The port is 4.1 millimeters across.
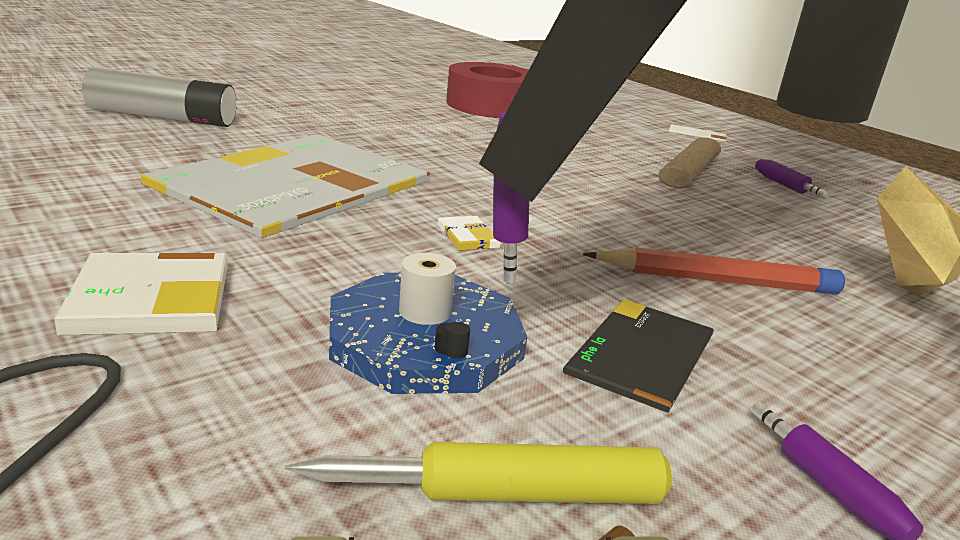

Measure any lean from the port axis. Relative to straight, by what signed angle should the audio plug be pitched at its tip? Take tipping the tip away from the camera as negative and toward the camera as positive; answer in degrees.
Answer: +4°
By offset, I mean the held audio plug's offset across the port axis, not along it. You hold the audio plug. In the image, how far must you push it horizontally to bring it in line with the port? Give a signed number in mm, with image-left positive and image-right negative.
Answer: +22.5 mm
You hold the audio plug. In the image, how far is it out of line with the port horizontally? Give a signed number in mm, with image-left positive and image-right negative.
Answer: -22.5 mm
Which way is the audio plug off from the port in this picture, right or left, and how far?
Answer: Right, 22.5 mm
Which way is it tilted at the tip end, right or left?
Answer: right
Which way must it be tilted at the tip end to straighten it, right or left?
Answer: left
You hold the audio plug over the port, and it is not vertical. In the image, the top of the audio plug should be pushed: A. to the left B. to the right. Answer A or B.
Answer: B
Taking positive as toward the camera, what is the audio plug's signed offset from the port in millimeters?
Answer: +5.9 mm
